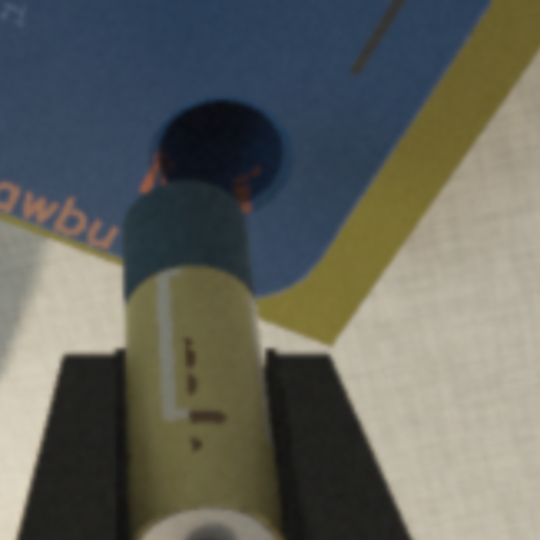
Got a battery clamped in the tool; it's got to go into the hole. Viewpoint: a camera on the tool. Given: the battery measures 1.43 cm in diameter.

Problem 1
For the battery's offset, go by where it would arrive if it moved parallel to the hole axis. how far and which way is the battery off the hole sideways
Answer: 4.7 mm left

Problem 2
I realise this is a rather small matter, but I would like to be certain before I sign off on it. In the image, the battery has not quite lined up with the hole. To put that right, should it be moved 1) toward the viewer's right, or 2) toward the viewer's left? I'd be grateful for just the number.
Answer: 1

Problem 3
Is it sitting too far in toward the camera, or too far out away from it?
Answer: Too far in toward the camera

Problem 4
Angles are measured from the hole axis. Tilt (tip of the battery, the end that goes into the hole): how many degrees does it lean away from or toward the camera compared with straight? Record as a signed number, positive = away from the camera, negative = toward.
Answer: -2.4°

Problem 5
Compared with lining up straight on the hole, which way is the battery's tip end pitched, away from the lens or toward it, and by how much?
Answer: Toward the lens, 2.4°

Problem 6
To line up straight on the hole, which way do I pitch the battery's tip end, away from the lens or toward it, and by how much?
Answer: Away from the lens, 2.4°

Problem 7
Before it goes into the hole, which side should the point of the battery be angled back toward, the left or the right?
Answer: It should be angled back toward the right.

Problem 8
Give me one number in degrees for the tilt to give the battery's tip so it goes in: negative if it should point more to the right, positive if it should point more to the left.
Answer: -1.6°
